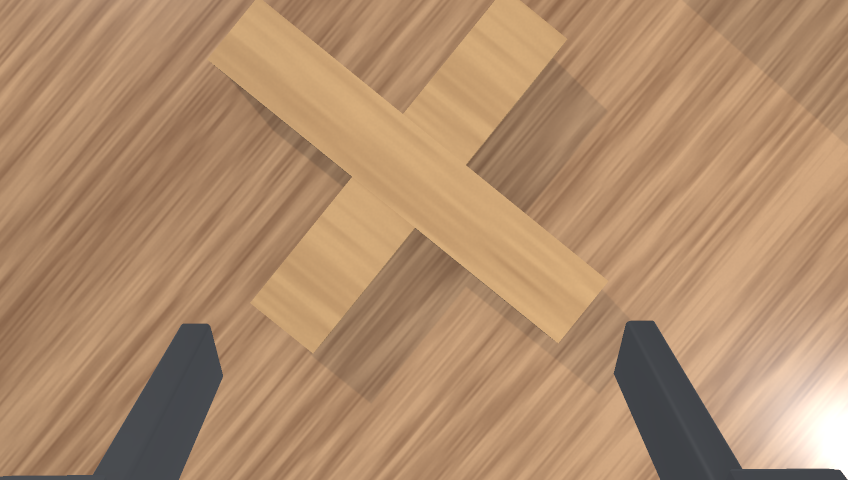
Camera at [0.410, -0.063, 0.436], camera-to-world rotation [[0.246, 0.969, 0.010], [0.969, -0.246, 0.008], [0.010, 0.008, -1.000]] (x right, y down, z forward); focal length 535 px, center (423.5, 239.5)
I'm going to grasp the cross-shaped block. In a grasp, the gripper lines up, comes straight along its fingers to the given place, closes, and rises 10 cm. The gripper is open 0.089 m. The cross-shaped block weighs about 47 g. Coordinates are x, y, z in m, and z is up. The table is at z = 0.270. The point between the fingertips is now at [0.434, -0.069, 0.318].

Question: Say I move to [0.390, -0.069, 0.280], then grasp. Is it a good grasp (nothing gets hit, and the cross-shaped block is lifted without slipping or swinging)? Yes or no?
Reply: Yes

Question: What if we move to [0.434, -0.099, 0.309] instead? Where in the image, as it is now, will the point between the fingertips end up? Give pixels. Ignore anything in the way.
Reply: [295, 373]

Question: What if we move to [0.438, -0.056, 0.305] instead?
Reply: [475, 341]

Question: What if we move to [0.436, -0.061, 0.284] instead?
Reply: [448, 324]

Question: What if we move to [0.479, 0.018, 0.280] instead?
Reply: [743, 395]
